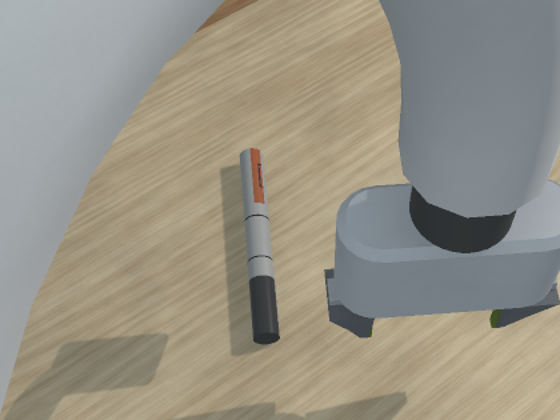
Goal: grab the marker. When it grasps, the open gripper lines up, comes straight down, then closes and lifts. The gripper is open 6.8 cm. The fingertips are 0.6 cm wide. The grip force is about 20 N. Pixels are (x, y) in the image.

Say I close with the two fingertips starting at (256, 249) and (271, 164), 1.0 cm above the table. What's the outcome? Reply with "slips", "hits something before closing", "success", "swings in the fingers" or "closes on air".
hits something before closing
